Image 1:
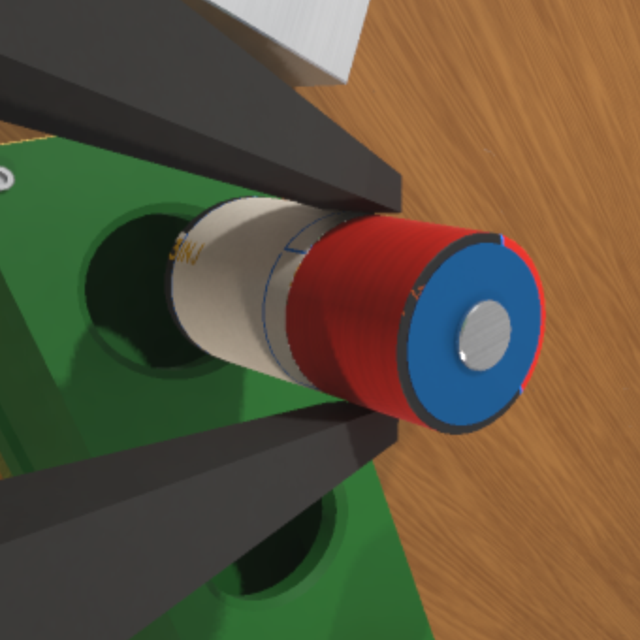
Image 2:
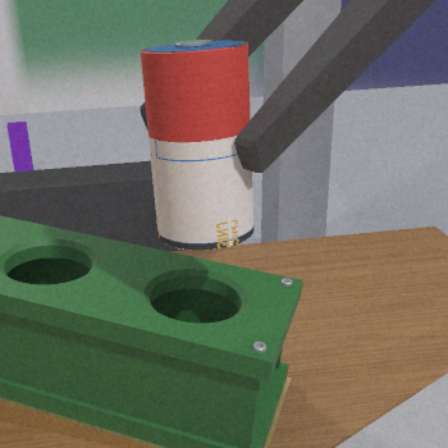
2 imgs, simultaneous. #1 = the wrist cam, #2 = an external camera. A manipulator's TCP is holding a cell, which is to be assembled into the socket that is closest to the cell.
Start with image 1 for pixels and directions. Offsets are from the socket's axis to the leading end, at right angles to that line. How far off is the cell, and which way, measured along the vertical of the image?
2.4 mm toward the top

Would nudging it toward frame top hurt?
Yes

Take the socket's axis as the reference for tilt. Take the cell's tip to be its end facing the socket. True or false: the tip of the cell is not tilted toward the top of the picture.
False

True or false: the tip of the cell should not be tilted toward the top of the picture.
True

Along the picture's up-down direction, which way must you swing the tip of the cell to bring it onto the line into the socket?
Downward
